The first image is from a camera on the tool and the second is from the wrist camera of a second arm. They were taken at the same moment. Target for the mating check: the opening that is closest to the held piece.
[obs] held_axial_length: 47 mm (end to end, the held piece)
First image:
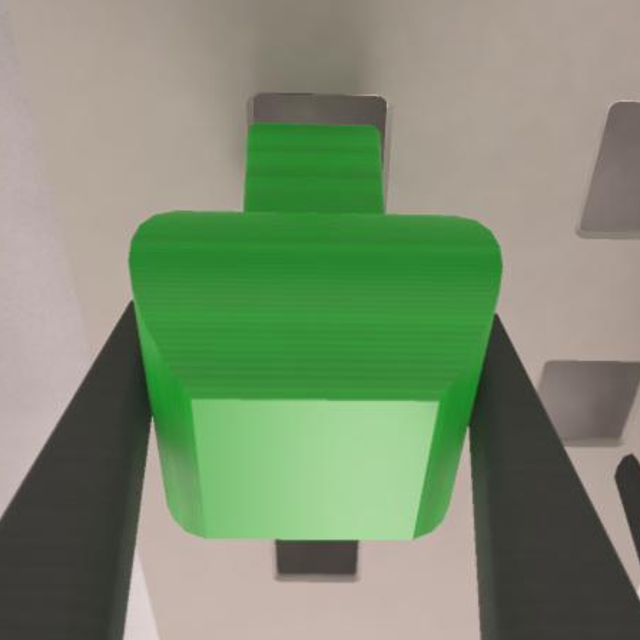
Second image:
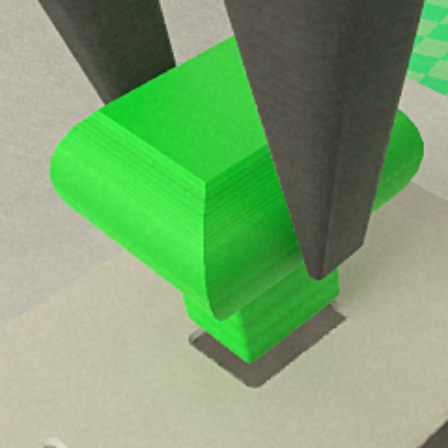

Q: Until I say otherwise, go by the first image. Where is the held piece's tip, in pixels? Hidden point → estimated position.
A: (311, 186)
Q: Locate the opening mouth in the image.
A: (319, 168)
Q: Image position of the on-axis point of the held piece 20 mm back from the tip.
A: (312, 295)
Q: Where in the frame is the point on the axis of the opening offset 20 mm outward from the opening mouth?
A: (316, 269)
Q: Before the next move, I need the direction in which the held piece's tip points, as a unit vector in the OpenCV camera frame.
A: [-0.02, -0.78, 0.62]
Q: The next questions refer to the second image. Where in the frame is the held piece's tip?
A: (265, 307)
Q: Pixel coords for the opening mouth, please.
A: (270, 326)
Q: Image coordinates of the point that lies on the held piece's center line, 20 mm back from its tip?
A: (251, 228)
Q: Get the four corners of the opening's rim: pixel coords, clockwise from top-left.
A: (189, 339), (283, 271), (349, 313), (255, 387)
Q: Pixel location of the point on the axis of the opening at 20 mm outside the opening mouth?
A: (257, 247)
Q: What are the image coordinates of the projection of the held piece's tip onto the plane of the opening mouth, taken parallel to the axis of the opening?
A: (267, 322)
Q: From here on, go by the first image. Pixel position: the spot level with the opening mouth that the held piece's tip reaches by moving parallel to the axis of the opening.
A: (312, 166)
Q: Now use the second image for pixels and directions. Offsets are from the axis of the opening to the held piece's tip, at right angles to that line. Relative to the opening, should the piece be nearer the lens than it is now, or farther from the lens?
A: Nearer
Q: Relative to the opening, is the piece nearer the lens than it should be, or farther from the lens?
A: Farther
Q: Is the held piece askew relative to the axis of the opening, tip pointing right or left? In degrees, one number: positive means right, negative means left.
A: 0.7
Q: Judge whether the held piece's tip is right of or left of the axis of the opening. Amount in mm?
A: 0.3 mm left
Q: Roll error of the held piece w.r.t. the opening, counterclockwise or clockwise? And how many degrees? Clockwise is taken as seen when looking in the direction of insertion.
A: 1.2 deg clockwise
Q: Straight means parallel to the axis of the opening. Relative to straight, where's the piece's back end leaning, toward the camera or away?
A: It's leaning toward the camera.
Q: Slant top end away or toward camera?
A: away
